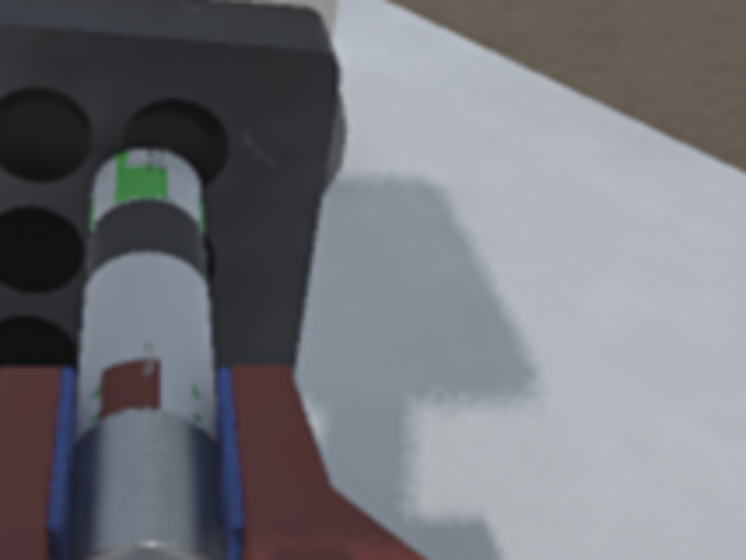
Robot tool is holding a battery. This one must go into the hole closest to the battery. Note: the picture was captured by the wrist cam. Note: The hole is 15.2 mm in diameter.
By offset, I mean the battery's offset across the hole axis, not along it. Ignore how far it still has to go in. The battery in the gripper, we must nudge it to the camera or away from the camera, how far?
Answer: To the camera, 4 mm.

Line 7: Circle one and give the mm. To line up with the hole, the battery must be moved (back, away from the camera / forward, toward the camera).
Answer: Forward, toward the camera, 4 mm

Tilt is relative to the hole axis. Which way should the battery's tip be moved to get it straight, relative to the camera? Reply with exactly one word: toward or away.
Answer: away

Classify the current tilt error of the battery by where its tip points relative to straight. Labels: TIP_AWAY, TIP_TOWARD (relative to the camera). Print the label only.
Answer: TIP_TOWARD

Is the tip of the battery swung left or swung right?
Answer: It's swung left.

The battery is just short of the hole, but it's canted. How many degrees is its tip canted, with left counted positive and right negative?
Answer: +2°

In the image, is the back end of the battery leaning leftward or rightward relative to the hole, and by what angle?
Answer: Rightward, 2°

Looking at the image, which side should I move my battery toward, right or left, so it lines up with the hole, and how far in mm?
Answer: Right, 4 mm
